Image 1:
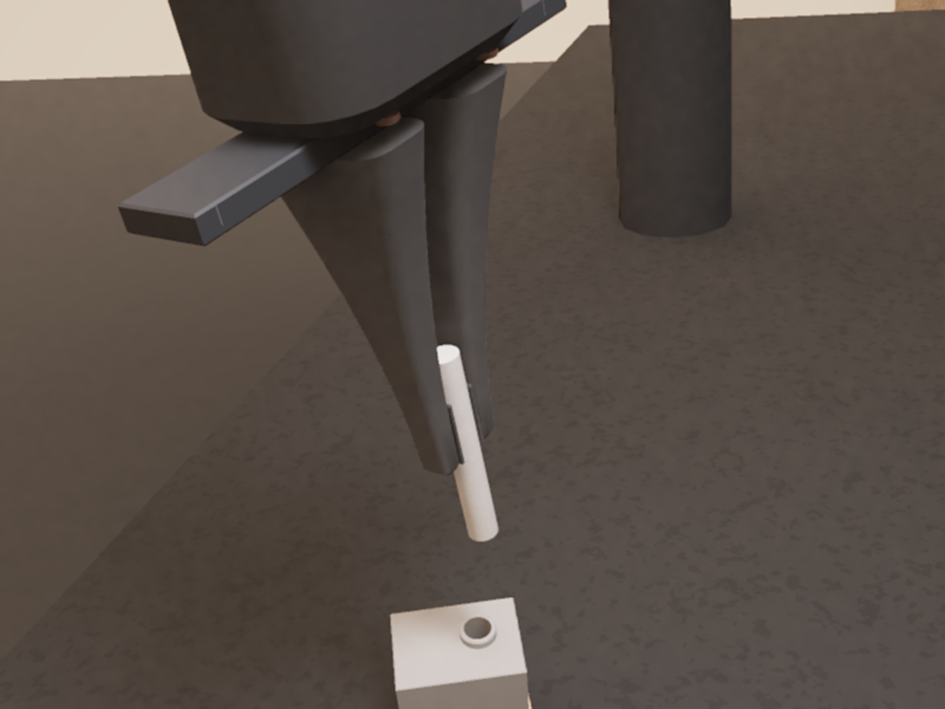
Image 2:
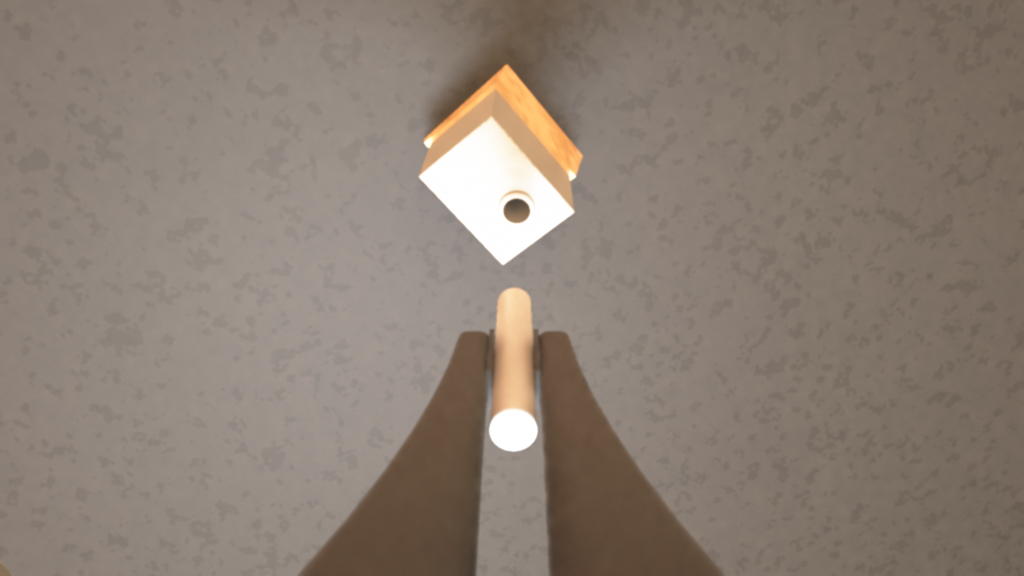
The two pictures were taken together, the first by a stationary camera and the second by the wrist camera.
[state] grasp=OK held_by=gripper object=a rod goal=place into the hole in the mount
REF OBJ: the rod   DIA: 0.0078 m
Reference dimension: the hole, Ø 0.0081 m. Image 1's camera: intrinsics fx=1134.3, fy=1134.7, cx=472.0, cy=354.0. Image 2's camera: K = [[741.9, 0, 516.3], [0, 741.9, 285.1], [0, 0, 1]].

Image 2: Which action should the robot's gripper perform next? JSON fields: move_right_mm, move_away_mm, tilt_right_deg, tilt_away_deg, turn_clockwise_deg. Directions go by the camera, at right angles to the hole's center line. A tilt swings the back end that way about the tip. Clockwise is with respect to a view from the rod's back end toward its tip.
{"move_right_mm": -0.2, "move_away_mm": -5.2, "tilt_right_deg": -1, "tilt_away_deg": 8, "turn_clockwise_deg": 0}
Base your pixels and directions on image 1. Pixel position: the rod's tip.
(483, 530)
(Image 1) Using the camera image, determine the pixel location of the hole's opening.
(477, 628)
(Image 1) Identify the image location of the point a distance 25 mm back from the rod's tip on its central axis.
(465, 454)
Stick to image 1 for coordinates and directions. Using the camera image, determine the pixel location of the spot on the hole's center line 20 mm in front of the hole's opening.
(472, 580)
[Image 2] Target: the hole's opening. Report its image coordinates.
(516, 211)
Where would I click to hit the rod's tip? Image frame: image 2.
(514, 303)
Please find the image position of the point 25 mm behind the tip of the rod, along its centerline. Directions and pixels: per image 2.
(514, 350)
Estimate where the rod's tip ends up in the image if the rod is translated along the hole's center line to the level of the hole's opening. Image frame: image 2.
(516, 227)
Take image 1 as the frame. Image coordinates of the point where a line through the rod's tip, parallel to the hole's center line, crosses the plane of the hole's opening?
(493, 635)
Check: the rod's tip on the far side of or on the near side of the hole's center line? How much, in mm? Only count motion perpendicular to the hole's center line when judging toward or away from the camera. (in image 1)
Near side, 3.1 mm
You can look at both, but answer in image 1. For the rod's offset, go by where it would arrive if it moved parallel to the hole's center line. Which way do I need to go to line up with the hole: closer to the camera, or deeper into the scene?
Deeper into the scene.
